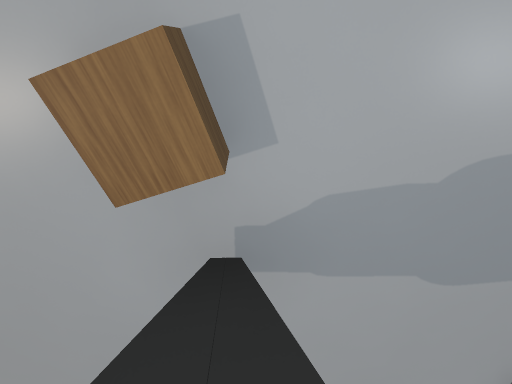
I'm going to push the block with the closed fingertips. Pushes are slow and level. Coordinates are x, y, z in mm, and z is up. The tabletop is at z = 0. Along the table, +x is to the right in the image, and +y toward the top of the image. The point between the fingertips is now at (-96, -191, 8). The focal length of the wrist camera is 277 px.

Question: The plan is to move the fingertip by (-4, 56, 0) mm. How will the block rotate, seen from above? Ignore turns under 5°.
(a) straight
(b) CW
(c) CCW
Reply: c
